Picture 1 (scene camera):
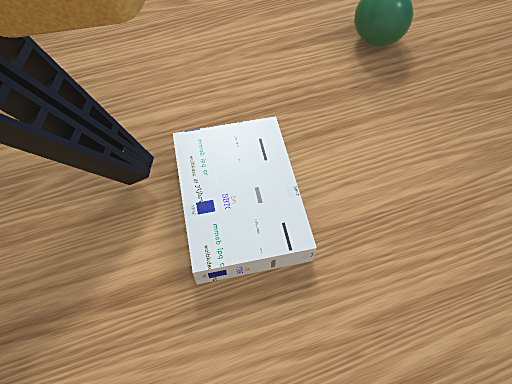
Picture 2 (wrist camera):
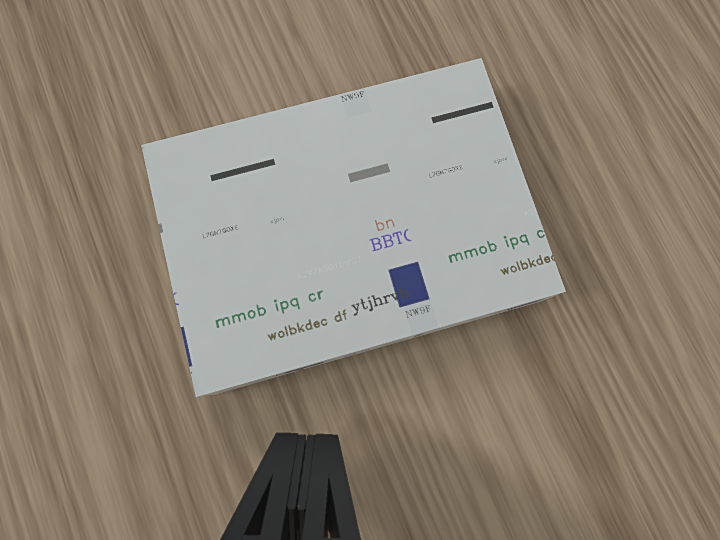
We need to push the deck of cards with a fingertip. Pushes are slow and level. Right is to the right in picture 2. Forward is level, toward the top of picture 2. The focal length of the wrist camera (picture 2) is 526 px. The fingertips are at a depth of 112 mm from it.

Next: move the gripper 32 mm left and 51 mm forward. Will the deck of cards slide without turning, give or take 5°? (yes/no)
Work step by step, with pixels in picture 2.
The push goes from (307, 461) to (172, 230).
In picture 2, it goes mostly up.
The center of mass is at (348, 226).
The push's line passes left of the center of mass.
Pushing up, left of the center of mass, turns it clockwise.
Answer: no

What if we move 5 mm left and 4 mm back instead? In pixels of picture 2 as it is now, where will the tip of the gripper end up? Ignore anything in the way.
(281, 479)

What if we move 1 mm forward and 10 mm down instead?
(311, 448)
